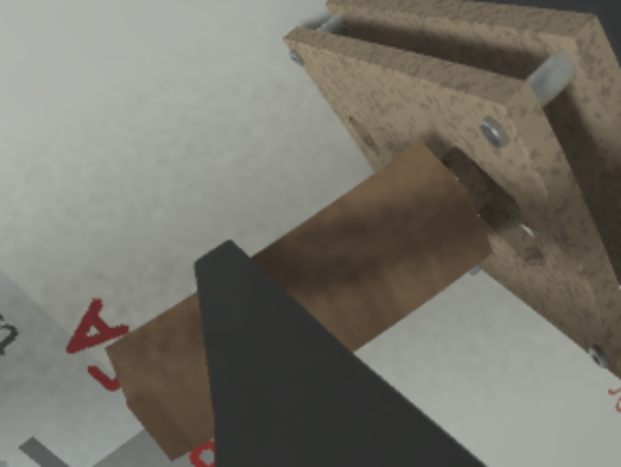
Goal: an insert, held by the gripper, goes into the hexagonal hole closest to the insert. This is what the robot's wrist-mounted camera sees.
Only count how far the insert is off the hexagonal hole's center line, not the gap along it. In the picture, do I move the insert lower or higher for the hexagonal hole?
Move it lower in the picture.

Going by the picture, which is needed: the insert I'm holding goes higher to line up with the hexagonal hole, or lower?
lower

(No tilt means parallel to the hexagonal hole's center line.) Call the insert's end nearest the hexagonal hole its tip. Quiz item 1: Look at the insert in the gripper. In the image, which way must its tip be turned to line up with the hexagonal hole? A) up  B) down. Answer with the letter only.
A

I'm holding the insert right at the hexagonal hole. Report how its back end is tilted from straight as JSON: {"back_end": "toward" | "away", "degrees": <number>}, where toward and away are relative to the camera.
{"back_end": "toward", "degrees": 3}
